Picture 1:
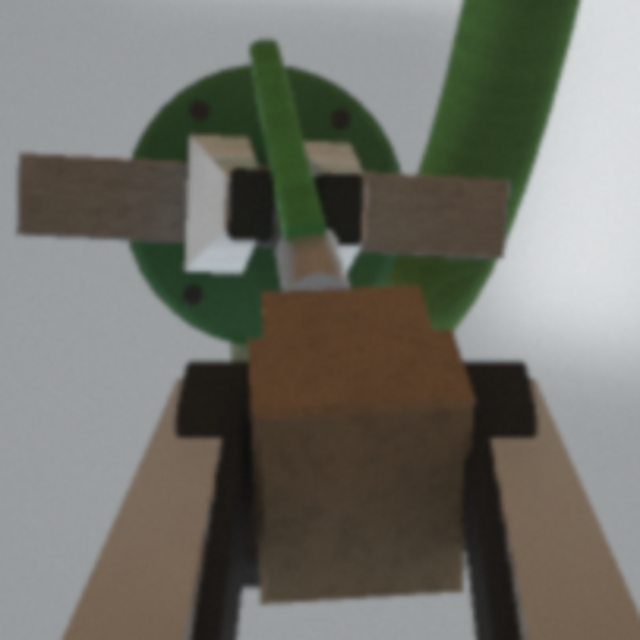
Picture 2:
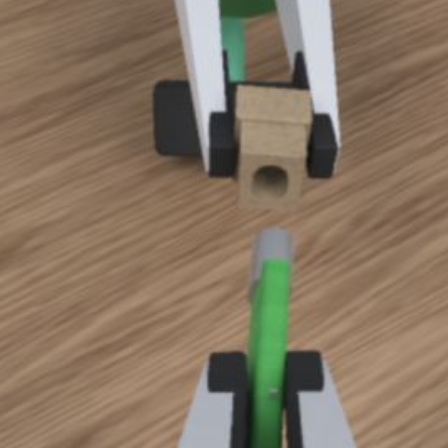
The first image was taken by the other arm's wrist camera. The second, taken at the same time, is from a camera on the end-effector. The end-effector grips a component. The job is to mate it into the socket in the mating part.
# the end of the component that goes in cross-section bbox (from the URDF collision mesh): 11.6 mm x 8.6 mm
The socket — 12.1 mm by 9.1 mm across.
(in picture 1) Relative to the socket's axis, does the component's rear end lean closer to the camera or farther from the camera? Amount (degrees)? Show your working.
Tip at (320, 310)
50 mm back along its center line: (284, 151)
If it were straight, that would be at (298, 158)
The difference has a component of 8.5 px closer to the camera
At about 5.8 px/mm, that's 8.5 / 5.8 = 1.5 mm
Its rear end leans asin(1.5 / 50) = 2° that way, so its tip points farther from the camera
=> closer, 2°
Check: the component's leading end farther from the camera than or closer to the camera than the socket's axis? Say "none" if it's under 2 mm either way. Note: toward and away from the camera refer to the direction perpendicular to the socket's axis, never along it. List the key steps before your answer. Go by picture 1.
Tip at (320, 310), socket at (341, 366)
Gap along the axis ≈ 29.8 mm
Pushed straight in, it lands at (339, 446)
Its miss has a component of 78.7 px farther from the camera
Scale that way ≈ 7.82 px/mm
Offset = 78.7 / 7.82 = 10.1 mm
=> farther
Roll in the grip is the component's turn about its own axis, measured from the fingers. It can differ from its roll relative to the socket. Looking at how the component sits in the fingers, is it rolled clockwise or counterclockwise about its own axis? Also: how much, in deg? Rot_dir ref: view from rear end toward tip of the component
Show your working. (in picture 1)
Across its tip, its midline runs from (288, 315) to (351, 305)
Square in the fingers, that would run from (288, 310) to (351, 310)
So it's rolled about 12° clockwise
=> clockwise, 12°
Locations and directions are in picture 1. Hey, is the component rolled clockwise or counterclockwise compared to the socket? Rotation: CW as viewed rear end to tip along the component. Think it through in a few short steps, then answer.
Across its tip, its midline runs from (288, 315) to (351, 305)
Matched to the socket, that would run from (288, 312) to (351, 308)
So it's rolled about 7° clockwise
=> clockwise
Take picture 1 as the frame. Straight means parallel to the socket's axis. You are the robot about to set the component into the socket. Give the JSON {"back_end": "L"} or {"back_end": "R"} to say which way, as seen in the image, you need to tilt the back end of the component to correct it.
{"back_end": "R"}
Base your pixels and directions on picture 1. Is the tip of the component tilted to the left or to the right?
The tip is tilted to the right.
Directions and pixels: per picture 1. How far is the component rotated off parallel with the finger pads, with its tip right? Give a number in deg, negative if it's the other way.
+4
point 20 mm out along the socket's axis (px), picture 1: (327, 276)
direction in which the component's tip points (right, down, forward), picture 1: [0.14, 0.53, -0.84]
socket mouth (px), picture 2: (269, 183)
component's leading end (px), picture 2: (272, 245)
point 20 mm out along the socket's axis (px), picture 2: (269, 243)
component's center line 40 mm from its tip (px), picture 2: (261, 412)
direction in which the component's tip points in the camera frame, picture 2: [0.06, -0.84, 0.54]
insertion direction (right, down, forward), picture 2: [0.01, -0.83, 0.55]
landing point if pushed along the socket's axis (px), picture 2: (272, 151)
